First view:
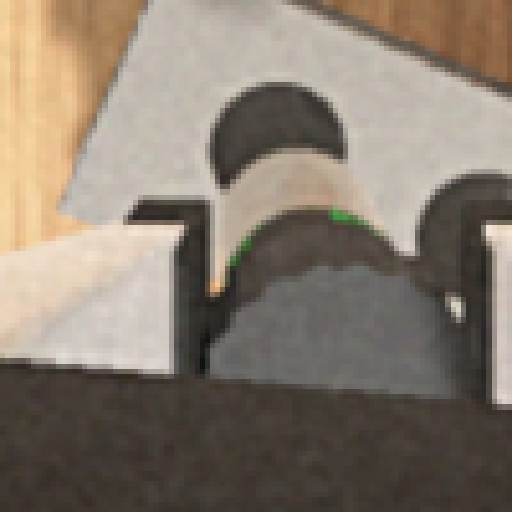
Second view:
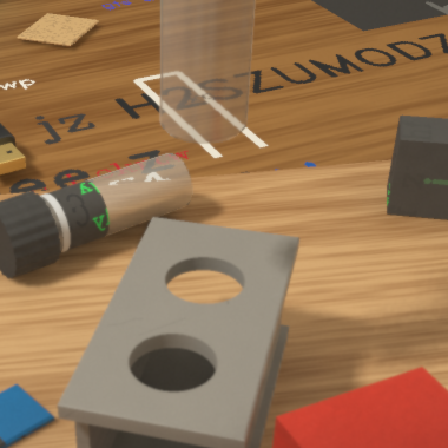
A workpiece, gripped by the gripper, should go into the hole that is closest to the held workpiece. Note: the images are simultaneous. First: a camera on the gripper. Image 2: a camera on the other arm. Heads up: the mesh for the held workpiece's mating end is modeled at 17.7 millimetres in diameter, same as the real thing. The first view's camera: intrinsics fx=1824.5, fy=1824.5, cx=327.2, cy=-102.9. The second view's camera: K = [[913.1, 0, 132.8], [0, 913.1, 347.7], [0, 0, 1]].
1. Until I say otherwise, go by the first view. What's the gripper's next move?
Shift the workpiece 1.7 mm toward the top of the picture. Then guide it straight in.
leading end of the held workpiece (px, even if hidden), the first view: (296, 227)
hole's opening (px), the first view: (278, 150)
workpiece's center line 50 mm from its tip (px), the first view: (328, 356)
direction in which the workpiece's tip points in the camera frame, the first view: [-0.07, -0.04, 1.00]
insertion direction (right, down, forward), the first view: [-0.07, -0.04, 1.00]
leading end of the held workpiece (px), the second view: (203, 125)
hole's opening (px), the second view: (204, 279)
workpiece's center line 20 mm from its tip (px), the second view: (206, 28)
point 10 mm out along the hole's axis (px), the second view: (206, 243)
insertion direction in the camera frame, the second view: [0.02, 0.77, 0.64]
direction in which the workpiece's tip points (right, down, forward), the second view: [0.02, 0.77, 0.64]
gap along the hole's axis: 39.1 mm
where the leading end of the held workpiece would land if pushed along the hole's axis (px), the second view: (197, 280)
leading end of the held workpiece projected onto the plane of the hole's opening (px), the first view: (279, 163)
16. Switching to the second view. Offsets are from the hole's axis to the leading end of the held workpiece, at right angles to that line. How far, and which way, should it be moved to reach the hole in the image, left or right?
1.6 mm right
